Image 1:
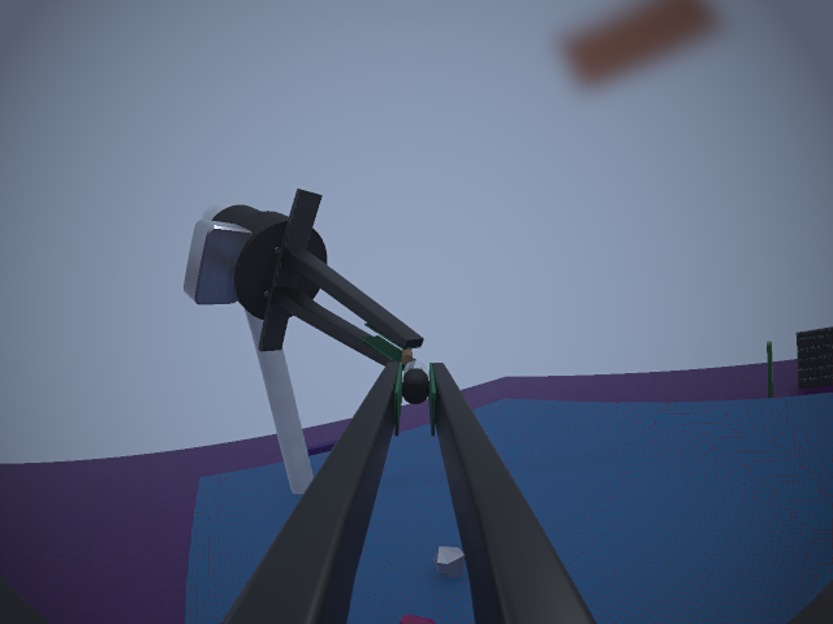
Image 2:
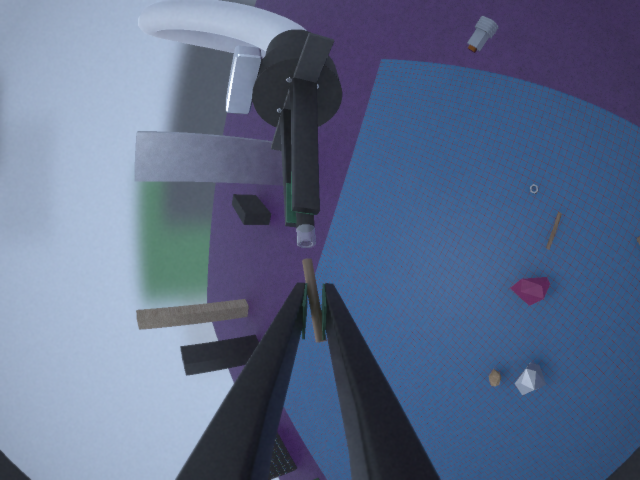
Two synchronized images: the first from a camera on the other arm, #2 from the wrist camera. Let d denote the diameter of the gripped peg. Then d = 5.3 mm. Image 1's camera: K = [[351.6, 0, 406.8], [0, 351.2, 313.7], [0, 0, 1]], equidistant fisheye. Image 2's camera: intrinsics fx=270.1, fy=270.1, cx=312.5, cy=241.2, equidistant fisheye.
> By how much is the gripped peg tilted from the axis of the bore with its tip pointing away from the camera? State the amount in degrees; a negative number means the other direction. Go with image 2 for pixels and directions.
0

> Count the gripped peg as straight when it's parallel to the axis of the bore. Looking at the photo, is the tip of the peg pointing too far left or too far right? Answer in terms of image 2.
It's pointing too far left.

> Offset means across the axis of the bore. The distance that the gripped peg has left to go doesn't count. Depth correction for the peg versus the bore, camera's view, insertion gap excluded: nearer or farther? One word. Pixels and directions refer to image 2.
farther
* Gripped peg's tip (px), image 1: (407, 360)
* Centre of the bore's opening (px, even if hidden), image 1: (415, 371)
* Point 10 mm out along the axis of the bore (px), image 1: (415, 364)
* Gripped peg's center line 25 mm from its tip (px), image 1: (407, 351)
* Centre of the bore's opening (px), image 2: (306, 244)
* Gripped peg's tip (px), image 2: (307, 260)
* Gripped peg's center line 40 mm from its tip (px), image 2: (320, 335)
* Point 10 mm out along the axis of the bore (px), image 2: (307, 260)
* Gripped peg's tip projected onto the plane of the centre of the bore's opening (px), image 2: (306, 240)
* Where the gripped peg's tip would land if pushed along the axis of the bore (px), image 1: (406, 368)
